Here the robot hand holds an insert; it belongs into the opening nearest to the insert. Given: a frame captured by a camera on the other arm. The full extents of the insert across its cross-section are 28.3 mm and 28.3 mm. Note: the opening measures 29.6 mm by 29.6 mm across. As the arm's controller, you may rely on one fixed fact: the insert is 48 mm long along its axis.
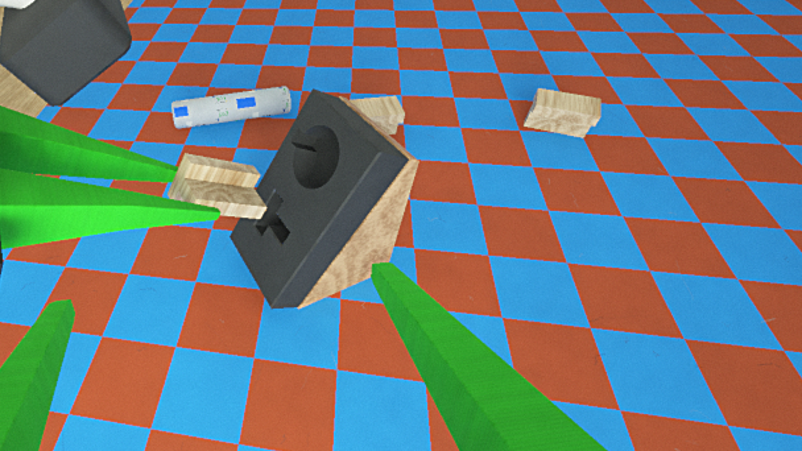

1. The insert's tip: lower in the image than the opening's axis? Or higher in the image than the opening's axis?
higher
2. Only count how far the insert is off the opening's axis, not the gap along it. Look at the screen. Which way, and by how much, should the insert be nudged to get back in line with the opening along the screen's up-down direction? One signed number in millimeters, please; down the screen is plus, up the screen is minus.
+13.9 mm
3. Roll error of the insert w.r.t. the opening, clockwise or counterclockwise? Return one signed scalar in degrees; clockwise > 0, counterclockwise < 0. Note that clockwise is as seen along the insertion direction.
0
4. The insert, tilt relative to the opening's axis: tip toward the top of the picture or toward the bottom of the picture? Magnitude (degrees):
0 degrees
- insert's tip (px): (253, 198)
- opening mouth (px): (274, 223)
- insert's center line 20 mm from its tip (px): (226, 194)
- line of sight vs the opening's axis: 50 degrees
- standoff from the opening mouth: 18.4 mm
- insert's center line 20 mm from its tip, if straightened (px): (226, 194)
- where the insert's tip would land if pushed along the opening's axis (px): (276, 201)
